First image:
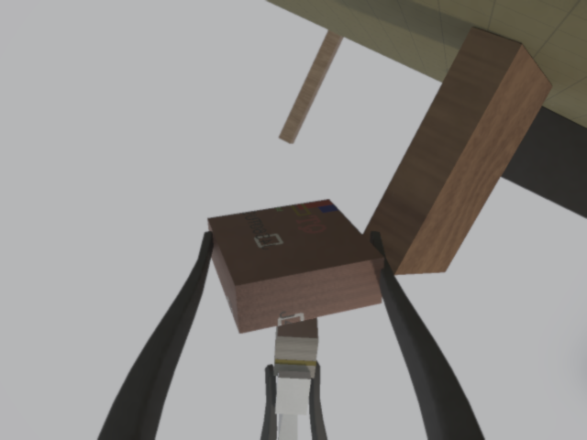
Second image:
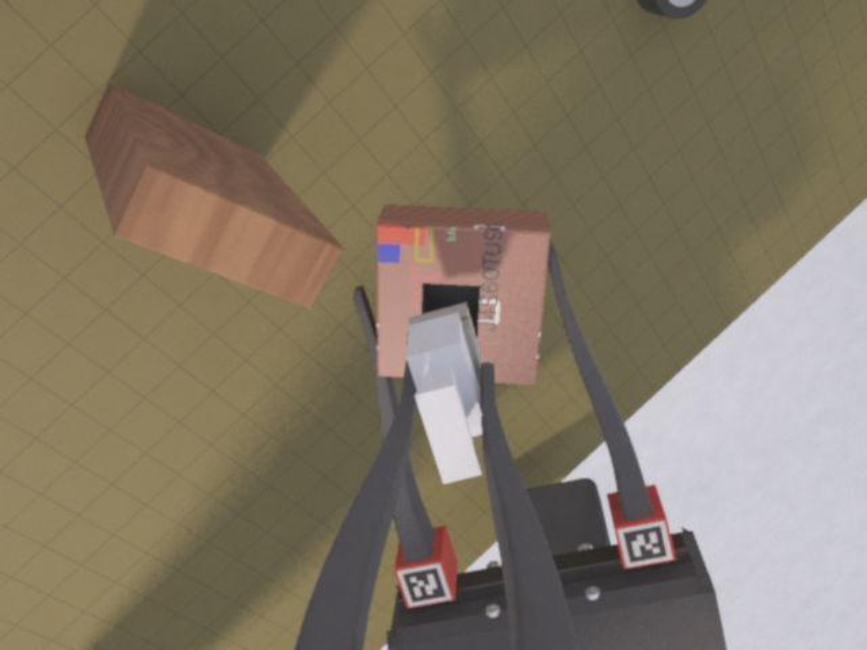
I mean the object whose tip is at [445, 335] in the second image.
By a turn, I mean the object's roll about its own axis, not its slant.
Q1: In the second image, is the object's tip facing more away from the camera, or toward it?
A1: away

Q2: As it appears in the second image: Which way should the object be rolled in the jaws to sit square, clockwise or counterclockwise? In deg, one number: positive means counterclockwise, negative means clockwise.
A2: -17.6

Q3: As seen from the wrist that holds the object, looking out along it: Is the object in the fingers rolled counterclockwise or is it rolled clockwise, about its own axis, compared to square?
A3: counterclockwise

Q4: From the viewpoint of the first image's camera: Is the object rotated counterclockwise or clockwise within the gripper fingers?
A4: clockwise

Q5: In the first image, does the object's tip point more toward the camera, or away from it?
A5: toward
